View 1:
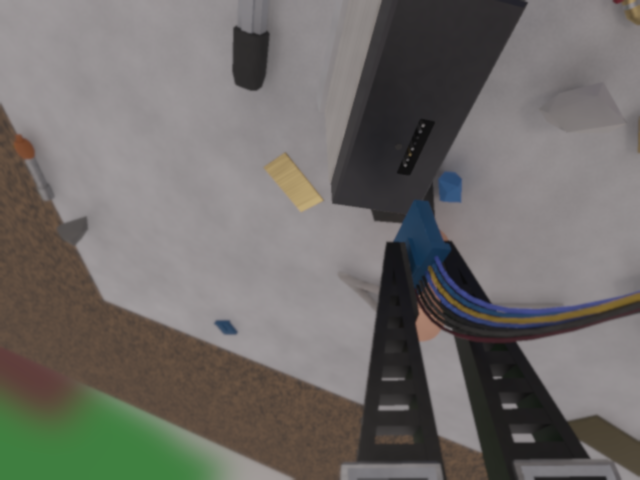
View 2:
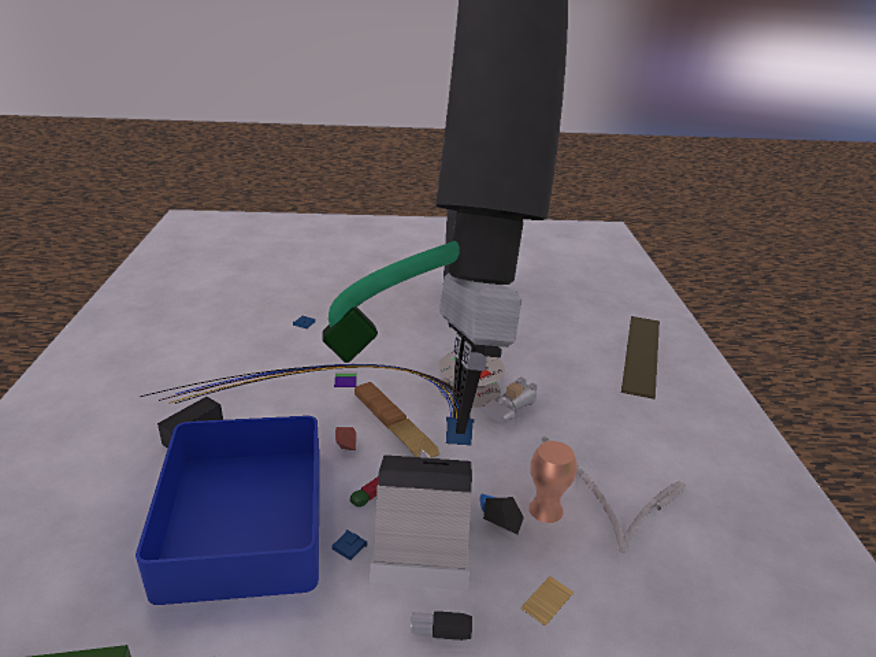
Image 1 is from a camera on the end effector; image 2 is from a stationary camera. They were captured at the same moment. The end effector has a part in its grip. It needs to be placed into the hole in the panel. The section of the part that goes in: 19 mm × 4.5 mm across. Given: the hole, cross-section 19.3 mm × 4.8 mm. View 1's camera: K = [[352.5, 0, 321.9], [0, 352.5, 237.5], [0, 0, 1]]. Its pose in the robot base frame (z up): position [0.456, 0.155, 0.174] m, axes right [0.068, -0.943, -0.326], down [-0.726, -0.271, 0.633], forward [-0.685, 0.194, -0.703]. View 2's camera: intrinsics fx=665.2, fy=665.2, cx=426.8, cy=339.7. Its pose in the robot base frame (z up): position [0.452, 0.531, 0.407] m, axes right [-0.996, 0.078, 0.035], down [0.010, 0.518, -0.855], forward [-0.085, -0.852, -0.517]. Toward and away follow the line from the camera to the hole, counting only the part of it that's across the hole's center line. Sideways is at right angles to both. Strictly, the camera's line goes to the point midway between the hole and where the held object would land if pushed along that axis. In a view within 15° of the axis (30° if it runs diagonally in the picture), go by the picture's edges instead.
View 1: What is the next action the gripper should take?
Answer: Move the part 0.008 m to the right and 0.013 m nearer to the camera. Then push it straight in.
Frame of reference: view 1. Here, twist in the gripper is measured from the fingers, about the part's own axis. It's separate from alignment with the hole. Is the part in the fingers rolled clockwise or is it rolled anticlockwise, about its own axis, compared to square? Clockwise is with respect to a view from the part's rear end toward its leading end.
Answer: clockwise
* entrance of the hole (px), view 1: [414, 149]
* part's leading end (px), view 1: [408, 223]
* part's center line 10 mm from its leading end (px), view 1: [416, 248]
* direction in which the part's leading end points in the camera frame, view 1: [-0.05, -0.73, 0.69]
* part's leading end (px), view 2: [458, 443]
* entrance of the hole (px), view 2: [436, 463]
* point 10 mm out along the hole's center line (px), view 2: [436, 450]
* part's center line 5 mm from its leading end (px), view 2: [459, 437]
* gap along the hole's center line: 0.016 m
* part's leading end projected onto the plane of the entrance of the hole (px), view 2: [457, 464]
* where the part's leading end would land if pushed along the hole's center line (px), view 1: [399, 189]
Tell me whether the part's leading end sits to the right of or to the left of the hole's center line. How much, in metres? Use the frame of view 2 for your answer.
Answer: right, 0.016 m
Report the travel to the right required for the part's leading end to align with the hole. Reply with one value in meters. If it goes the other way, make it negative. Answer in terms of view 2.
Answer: -0.016
